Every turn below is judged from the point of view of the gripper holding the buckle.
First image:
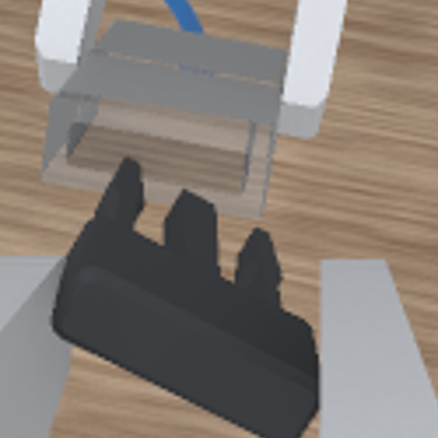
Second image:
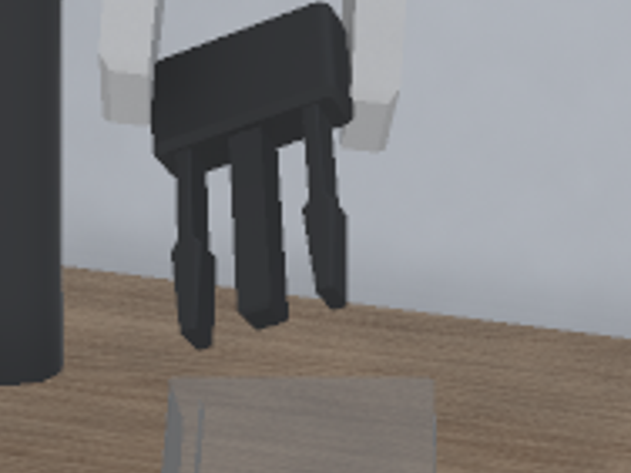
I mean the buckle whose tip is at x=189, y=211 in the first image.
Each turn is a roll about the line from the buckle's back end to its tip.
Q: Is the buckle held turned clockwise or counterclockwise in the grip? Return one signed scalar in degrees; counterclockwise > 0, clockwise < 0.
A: -31
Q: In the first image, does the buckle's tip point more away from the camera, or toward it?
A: away
